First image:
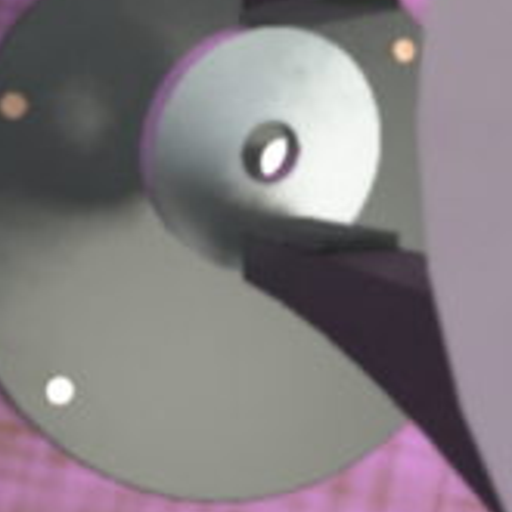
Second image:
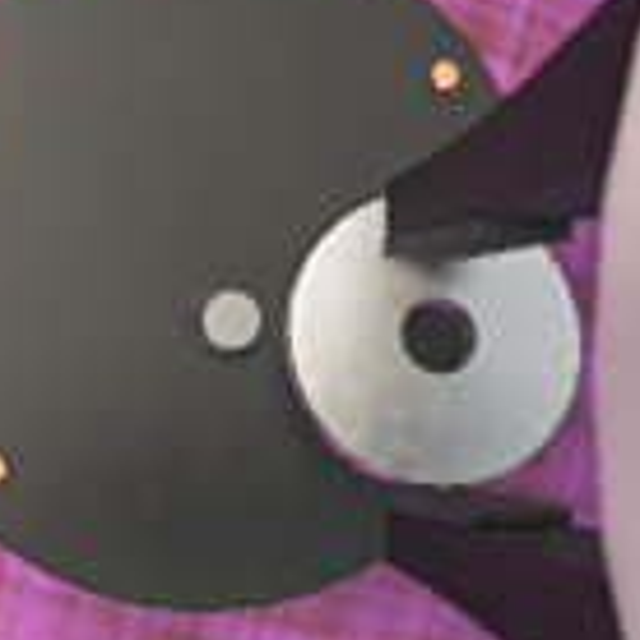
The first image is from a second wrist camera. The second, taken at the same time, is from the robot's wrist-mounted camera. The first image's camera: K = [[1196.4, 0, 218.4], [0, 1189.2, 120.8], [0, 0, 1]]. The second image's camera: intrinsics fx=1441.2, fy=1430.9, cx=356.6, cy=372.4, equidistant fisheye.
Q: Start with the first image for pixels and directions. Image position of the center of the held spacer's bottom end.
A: [255, 145]
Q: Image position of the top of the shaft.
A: [284, 163]
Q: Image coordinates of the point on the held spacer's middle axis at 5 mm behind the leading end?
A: [270, 152]
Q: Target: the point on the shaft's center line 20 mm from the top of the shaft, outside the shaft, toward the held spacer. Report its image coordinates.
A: [332, 158]
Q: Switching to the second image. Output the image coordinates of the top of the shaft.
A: [232, 320]
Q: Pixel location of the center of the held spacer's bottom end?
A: [428, 343]
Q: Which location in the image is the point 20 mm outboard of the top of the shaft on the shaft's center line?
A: [269, 325]
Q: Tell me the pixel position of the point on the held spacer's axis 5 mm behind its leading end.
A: [439, 335]
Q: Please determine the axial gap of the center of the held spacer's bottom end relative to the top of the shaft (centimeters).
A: 3.10 cm
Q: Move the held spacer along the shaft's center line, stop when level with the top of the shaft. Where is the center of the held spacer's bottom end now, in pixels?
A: [349, 332]
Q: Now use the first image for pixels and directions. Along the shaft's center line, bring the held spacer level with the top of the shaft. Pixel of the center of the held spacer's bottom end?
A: [191, 155]
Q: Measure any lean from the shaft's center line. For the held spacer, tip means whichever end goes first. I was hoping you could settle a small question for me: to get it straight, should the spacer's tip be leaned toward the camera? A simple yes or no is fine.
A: No
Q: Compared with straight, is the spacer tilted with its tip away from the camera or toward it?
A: It's tilted with its tip toward the camera.
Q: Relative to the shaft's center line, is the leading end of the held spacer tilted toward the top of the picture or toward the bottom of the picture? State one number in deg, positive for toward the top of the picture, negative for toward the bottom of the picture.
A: +14.9
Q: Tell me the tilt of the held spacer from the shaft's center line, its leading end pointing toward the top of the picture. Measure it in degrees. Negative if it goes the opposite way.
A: +14.9
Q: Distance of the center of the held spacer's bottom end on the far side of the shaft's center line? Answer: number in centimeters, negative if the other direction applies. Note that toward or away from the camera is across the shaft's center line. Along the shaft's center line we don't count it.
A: -1.73
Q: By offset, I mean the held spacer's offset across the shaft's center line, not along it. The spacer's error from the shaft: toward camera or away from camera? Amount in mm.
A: Toward camera, 17.3 mm.
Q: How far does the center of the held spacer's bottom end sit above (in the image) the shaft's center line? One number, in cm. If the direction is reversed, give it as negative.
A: +0.34
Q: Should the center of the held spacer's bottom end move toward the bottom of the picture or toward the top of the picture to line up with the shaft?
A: Down
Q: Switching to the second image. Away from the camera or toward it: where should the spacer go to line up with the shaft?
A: Toward it
